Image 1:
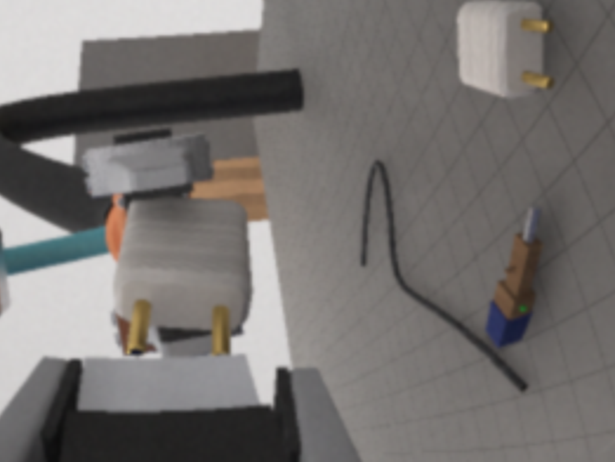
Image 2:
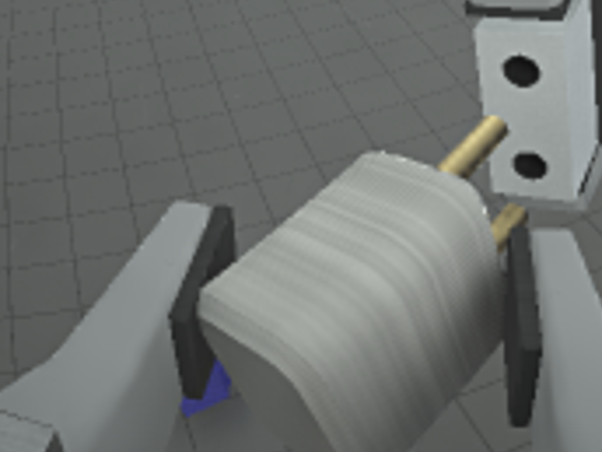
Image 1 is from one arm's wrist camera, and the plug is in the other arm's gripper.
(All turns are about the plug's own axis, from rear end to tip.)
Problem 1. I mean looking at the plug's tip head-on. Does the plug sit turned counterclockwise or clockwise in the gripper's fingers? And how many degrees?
17° clockwise
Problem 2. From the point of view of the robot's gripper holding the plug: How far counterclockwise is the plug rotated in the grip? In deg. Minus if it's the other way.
+17
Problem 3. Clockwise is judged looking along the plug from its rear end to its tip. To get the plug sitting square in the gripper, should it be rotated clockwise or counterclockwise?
clockwise
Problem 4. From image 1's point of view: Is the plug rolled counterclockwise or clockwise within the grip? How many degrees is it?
17° clockwise
